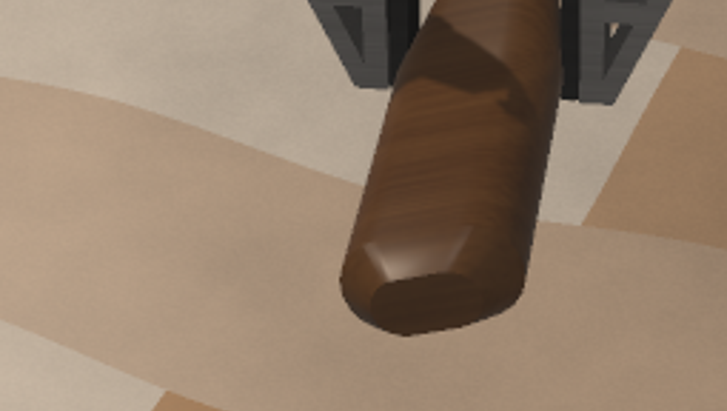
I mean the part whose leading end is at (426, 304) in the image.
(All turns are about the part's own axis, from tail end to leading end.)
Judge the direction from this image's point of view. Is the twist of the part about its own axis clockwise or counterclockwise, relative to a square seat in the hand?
counterclockwise
